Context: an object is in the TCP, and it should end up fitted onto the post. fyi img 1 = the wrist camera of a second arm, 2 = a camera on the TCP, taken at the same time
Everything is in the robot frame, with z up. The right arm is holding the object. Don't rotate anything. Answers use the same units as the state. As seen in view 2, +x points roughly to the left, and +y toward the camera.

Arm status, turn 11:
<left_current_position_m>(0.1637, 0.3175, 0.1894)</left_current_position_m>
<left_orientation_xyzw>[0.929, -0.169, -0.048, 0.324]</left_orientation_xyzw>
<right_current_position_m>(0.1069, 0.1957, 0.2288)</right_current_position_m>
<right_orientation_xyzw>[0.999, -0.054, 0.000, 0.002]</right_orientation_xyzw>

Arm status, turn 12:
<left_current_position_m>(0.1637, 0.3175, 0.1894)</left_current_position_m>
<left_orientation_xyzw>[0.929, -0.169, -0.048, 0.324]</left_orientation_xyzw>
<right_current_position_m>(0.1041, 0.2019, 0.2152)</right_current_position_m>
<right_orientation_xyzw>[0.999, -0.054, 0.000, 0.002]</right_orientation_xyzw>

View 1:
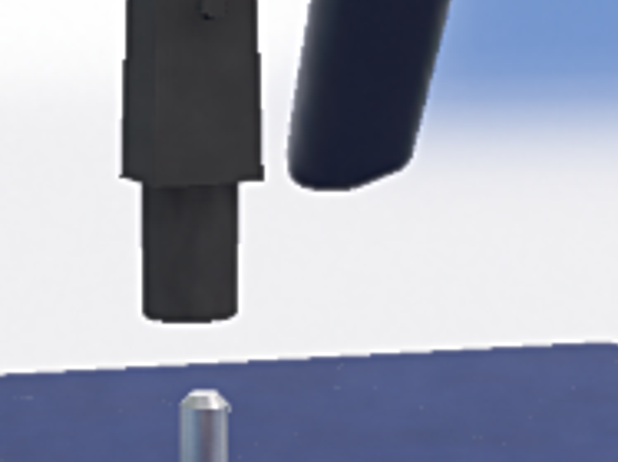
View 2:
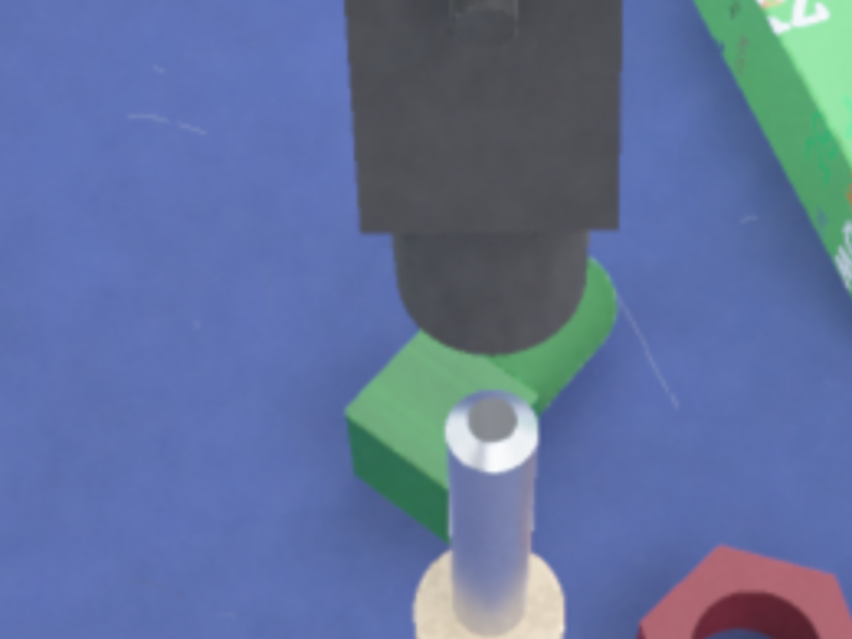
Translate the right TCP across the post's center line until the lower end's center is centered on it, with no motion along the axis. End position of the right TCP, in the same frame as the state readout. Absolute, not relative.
(0.1048, 0.2090, 0.2152)
